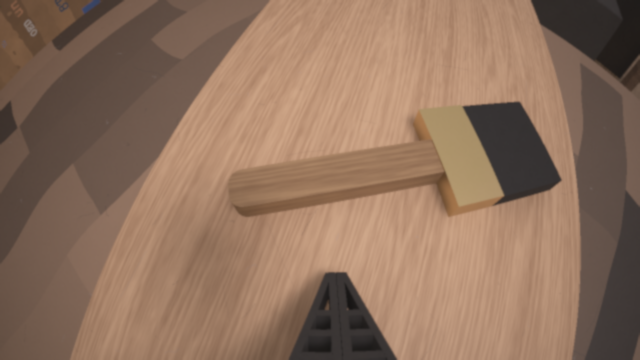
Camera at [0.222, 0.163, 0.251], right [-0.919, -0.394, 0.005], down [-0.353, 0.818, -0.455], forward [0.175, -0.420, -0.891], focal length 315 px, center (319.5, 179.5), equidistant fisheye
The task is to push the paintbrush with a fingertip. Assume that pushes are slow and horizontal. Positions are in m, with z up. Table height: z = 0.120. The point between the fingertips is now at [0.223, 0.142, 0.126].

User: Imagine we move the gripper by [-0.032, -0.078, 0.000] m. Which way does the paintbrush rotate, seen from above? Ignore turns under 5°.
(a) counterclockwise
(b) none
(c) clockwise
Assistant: b

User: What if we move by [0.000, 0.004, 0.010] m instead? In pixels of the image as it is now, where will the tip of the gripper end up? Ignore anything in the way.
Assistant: [332, 287]
